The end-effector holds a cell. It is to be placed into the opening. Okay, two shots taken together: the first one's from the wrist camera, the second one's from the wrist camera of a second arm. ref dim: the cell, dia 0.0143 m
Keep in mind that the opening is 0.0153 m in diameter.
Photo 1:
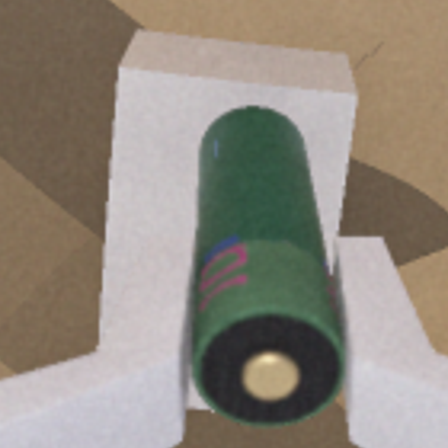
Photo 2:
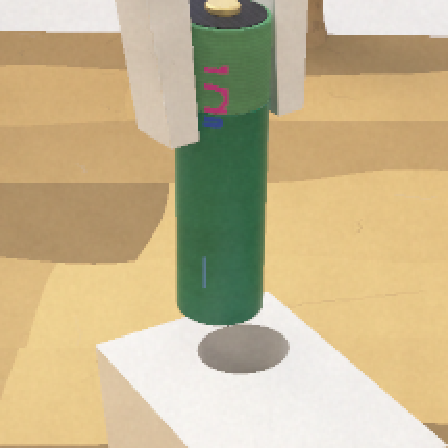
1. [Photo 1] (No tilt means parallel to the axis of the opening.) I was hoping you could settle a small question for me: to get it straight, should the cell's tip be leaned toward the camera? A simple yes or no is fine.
No
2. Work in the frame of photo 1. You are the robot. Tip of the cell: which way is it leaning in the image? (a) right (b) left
b
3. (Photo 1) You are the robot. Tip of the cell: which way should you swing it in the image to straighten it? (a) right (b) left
a
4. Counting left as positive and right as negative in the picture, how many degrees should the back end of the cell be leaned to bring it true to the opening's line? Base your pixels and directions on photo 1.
2.5°
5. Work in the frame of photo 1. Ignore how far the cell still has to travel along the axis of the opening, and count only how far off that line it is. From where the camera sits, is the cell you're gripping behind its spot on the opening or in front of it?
In front
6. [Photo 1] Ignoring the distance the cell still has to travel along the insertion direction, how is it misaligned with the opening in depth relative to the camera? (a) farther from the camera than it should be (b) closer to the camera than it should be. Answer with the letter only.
b
